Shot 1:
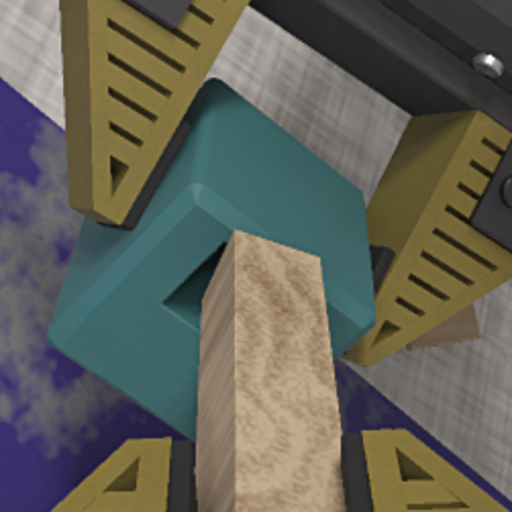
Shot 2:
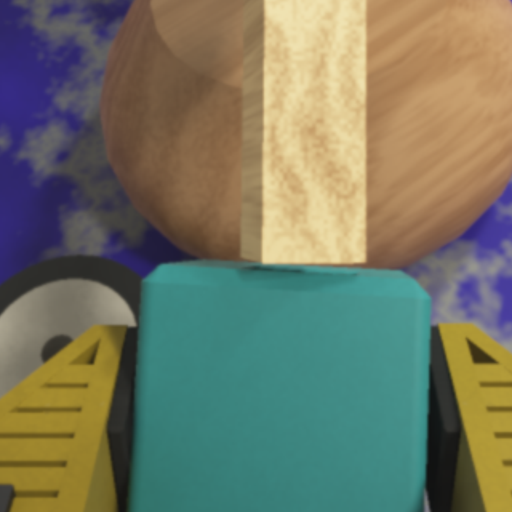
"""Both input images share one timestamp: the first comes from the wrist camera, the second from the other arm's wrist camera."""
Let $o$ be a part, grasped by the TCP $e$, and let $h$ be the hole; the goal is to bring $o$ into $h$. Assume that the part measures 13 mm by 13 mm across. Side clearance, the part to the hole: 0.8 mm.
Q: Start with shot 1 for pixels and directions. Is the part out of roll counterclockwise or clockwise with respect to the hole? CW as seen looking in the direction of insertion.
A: counterclockwise

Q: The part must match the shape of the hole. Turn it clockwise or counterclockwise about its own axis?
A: clockwise

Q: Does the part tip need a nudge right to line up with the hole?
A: no

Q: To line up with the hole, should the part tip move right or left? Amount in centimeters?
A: 0.40 cm left

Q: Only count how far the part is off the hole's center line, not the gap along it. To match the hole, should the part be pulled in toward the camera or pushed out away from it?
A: Pushed out
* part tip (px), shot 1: x=260, y=279
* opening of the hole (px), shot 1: x=230, y=302
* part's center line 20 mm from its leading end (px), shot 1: x=263, y=365
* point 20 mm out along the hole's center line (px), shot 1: x=223, y=388
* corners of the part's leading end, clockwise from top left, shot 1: x=234, y=229, x=319, y=257, x=284, y=327, x=201, y=300
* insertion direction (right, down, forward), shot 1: [0.04, -0.48, 0.87]
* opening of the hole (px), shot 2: x=303, y=270
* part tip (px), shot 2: x=300, y=259
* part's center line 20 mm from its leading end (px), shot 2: x=301, y=105
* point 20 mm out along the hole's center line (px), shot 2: x=309, y=124
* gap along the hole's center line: 0.15 cm
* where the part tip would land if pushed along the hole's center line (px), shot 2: x=299, y=271
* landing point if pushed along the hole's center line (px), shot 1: x=260, y=273

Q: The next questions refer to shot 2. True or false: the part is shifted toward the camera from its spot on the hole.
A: True

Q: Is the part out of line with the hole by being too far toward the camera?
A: Yes

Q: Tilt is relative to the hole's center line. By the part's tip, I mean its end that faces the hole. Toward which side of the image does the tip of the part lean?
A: Right

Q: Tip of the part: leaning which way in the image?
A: Right
